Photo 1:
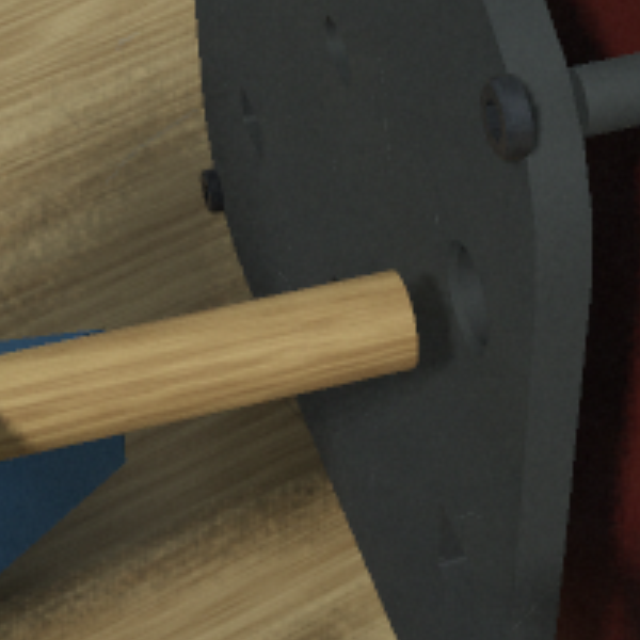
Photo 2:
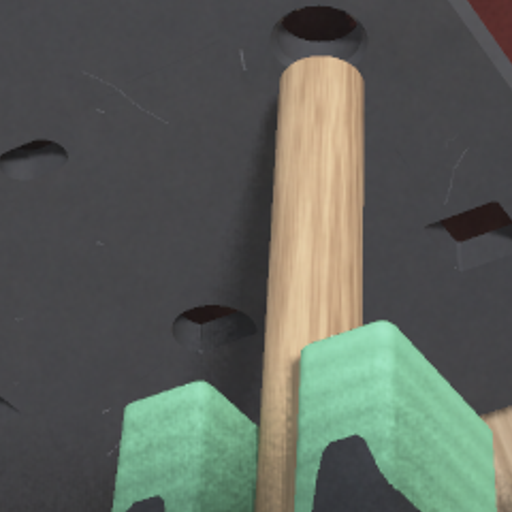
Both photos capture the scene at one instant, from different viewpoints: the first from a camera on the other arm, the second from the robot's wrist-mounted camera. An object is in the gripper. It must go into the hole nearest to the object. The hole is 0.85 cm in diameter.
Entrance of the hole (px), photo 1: [467, 297]
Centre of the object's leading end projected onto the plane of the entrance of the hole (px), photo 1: [466, 304]
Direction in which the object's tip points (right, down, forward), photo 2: [-0.01, -0.72, 0.69]
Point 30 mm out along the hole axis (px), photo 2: [315, 281]
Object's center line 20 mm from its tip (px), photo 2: [316, 247]

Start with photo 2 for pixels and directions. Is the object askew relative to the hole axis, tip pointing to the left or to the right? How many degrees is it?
1° right

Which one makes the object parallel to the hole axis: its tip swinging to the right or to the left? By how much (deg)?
1° left

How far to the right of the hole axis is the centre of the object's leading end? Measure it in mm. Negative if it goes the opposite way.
0

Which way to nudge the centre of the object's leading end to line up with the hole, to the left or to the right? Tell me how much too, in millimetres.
0 mm
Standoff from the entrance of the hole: 6 mm
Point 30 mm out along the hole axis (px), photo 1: [110, 381]
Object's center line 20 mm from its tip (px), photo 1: [163, 371]
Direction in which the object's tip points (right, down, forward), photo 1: [0.96, -0.22, 0.16]
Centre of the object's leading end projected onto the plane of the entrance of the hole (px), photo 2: [322, 46]

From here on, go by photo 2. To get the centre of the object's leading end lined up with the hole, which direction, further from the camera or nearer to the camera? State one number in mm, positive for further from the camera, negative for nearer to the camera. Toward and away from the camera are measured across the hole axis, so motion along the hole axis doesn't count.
-1

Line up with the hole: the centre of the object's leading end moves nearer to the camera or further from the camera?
Nearer
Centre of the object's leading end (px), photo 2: [321, 86]
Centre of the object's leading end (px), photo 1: [402, 319]
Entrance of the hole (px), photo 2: [319, 41]
